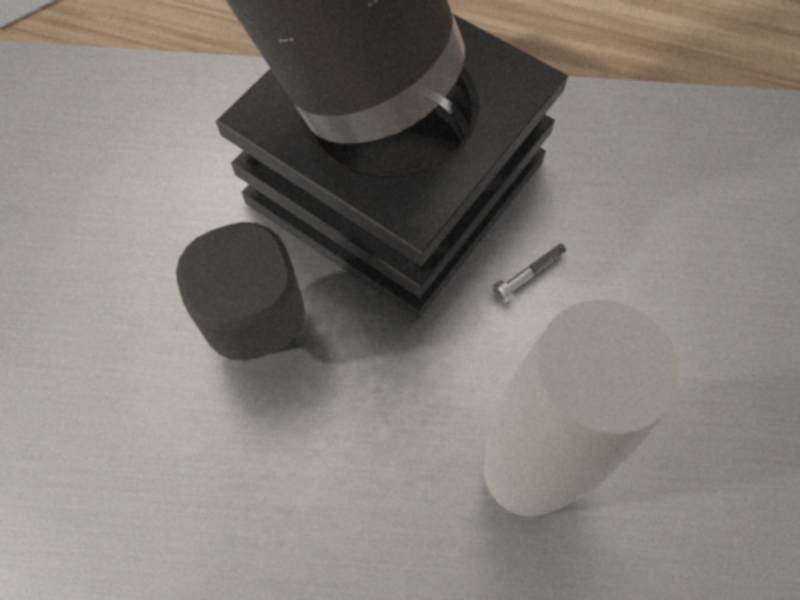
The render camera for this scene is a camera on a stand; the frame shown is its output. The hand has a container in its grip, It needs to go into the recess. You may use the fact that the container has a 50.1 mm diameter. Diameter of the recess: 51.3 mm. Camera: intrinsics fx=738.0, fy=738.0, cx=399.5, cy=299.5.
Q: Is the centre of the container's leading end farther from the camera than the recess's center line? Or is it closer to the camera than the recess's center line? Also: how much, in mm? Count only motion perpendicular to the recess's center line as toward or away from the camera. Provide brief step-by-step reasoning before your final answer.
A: Lower end at (383, 82), recess at (390, 103)
Gap along the axis ≈ 15.2 mm
Pushed straight in, it lands at (385, 116)
Its miss has a component of 13.0 px closer to the camera
Scale that way ≈ 2.6 px/mm
Offset = 13.0 / 2.6 = 5.0 mm
Answer: Closer, 5.0 mm
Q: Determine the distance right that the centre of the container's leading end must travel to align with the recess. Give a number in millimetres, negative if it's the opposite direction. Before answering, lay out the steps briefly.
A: Lower end at (383, 82), recess at (390, 103)
Gap along the axis ≈ 15.2 mm
Pushed straight in, it lands at (385, 116)
Its miss has a component of 5.5 px left
Scale that way ≈ 3.25 px/mm
Offset = 5.5 / 3.25 = 1.7 mm
Answer: 1.7
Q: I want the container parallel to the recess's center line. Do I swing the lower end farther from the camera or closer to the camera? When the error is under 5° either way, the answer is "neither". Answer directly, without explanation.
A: Farther
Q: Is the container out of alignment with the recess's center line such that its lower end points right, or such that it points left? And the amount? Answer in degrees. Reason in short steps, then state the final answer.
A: Lower end at (383, 82)
20 mm back along its center line: (354, 26)
If it were straight, that would be at (382, 30)
The difference has a component of 27.6 px left
At about 3.77 px/mm, that's 27.6 / 3.77 = 7.3 mm
Its back end leans asin(7.3 / 20) = 21° that way, so its lower end points right
Answer: Right, 21°
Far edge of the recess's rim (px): (388, 40)
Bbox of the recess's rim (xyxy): [307, 40, 472, 172]
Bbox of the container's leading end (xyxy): [312, 27, 459, 142]
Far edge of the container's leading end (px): (387, 32)
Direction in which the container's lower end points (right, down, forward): [0.37, 0.53, 0.76]
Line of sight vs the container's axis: 55°
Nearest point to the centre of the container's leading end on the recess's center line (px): (389, 68)
